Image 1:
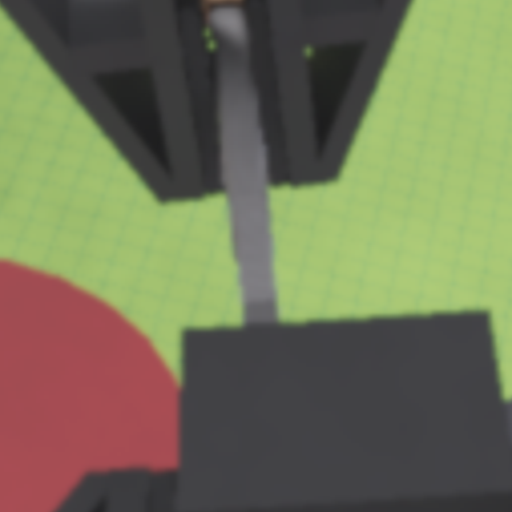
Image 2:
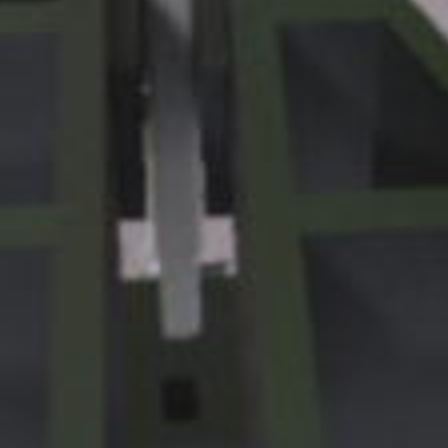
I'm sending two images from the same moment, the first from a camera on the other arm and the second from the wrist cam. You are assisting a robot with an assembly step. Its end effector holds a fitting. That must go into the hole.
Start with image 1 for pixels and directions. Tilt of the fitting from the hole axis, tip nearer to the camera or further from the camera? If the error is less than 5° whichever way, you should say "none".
none

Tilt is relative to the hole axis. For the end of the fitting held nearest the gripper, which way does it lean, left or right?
left

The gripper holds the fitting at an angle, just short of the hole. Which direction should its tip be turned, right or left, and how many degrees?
Left, 3.0 degrees

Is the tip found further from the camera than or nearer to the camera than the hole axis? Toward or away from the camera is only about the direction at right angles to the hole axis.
Further

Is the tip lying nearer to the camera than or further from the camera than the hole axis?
Further
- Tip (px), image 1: (261, 320)
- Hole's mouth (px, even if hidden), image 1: (262, 371)
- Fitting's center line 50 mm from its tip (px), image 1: (225, 4)
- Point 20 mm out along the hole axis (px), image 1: (257, 214)
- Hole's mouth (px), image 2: (179, 398)
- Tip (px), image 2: (180, 316)
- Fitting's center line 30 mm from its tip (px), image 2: (169, 62)
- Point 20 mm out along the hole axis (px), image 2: (187, 253)
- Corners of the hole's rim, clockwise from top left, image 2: (159, 377), (196, 375), (200, 420), (162, 422)
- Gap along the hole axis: 9 mm
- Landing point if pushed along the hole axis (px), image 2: (177, 377)
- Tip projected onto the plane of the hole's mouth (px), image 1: (263, 393)

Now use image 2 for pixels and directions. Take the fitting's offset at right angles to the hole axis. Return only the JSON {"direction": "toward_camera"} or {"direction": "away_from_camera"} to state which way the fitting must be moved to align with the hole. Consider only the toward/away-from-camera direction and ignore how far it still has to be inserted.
{"direction": "toward_camera"}

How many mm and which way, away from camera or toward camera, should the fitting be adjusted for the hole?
2 mm toward the camera.
